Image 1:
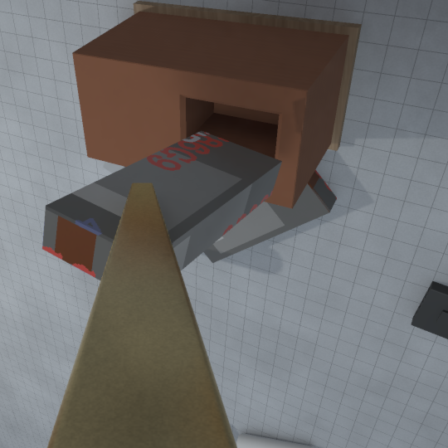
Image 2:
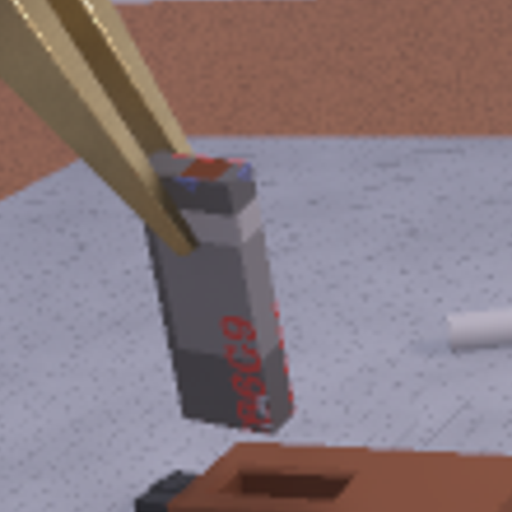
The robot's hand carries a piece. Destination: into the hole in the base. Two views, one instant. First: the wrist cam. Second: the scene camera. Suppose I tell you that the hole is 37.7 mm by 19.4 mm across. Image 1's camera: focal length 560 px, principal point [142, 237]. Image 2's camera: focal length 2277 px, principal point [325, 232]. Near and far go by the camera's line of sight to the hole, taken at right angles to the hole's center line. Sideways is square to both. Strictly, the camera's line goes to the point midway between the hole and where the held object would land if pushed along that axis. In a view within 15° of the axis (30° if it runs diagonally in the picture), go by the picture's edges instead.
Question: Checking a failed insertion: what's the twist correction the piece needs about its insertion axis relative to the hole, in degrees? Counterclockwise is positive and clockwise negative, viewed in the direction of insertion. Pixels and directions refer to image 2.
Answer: 7°
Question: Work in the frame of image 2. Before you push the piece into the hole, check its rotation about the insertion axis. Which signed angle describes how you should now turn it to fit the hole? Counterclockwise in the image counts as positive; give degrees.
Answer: +7°
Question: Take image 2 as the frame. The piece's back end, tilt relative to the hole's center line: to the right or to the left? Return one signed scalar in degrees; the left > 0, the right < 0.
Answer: 3
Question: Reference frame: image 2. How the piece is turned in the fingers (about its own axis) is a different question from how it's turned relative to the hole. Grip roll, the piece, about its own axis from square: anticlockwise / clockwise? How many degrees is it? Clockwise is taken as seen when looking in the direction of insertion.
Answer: Clockwise, 7 degrees
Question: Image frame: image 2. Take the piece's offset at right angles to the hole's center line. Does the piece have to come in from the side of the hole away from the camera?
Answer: Yes
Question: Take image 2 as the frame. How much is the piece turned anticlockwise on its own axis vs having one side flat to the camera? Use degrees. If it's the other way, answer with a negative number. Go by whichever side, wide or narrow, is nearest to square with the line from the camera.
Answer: -36
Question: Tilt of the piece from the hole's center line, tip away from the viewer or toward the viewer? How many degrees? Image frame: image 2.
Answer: Away, 13 degrees
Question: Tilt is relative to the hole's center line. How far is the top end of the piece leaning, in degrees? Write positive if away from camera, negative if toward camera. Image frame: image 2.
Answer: -13°
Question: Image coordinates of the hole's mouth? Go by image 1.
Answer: [227, 130]
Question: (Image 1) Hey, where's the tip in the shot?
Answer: [236, 161]
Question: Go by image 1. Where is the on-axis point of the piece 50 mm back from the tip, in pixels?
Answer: [164, 208]
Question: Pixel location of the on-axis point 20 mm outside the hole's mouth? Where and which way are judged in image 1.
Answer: [206, 155]
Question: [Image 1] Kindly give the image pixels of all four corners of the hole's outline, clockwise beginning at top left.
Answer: [183, 99], [277, 116], [273, 162], [184, 143]
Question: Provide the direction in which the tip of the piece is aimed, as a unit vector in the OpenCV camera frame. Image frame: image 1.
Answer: [0.54, -0.37, 0.76]
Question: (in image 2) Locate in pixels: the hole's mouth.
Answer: [283, 481]
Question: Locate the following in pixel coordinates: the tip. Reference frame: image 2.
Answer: [239, 416]
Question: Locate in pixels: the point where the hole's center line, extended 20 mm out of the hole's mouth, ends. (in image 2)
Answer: [275, 418]
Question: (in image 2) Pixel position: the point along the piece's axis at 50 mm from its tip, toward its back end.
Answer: [211, 271]
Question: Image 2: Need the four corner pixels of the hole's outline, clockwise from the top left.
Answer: [212, 490], [239, 465], [354, 472], [329, 498]
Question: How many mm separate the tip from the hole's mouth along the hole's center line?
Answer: 20 mm
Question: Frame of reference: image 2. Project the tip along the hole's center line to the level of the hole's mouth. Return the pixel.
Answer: [247, 479]
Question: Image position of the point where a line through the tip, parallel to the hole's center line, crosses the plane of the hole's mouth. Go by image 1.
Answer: [257, 136]
